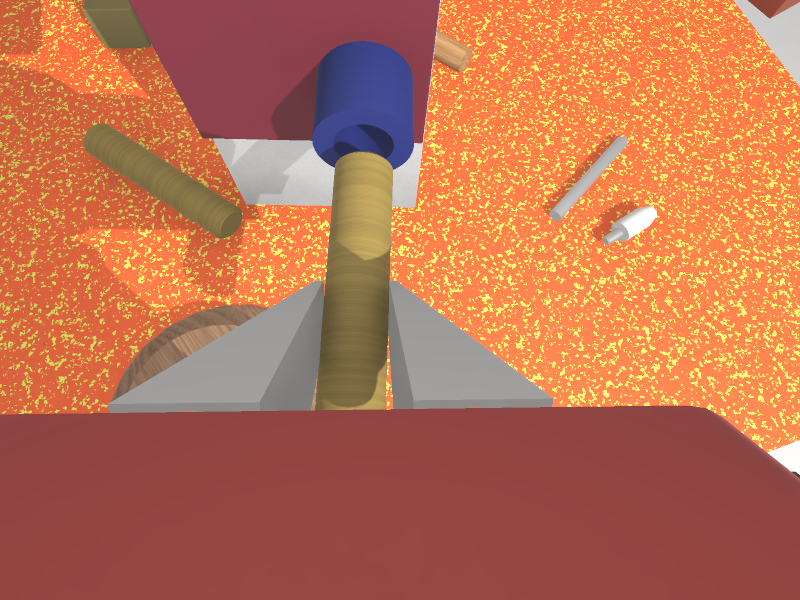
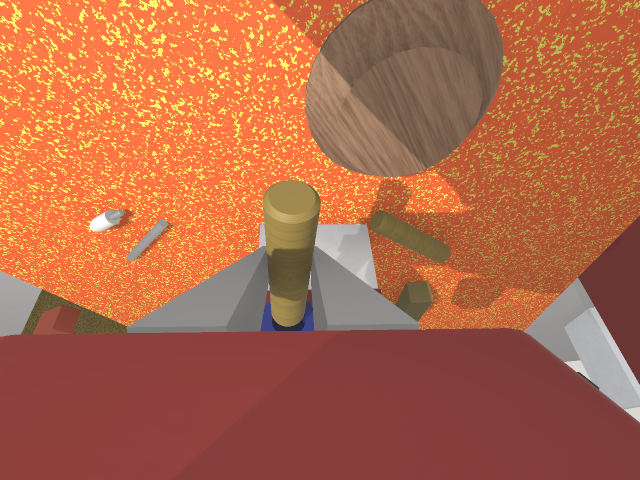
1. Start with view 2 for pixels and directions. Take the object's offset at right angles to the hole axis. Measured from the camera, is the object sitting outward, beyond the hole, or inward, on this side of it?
Outward
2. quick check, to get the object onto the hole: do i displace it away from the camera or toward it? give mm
toward the camera, 2 mm
